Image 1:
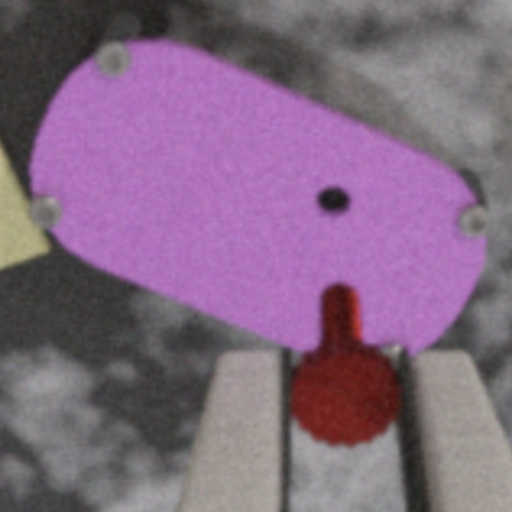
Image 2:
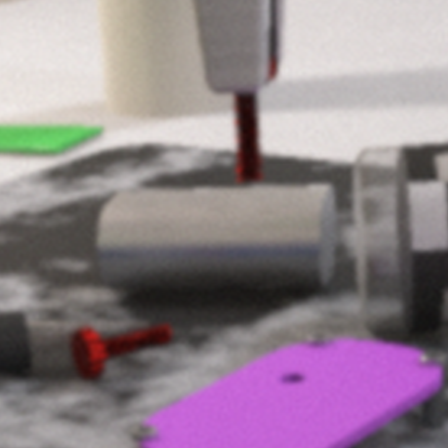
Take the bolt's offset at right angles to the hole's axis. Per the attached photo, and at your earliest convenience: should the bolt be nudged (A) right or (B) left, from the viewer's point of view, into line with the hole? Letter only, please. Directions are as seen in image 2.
A
